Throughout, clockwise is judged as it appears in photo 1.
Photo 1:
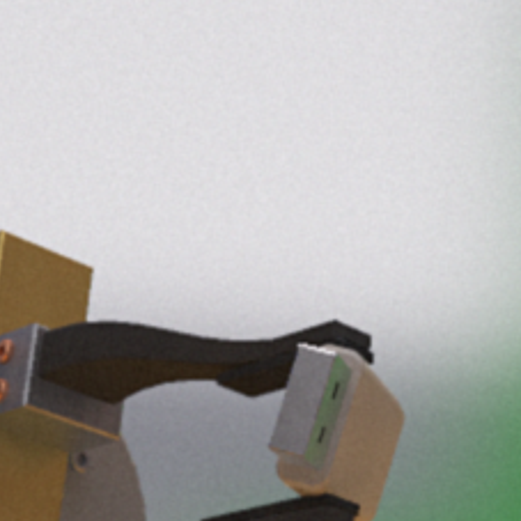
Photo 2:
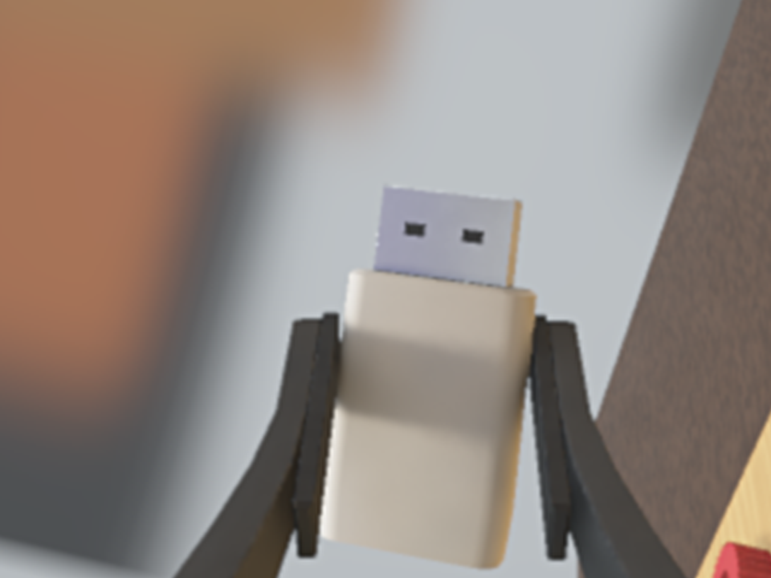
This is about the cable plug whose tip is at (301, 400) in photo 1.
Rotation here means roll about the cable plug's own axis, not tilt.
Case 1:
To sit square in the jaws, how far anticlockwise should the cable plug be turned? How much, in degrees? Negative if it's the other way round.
14
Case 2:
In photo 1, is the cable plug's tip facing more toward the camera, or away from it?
Toward
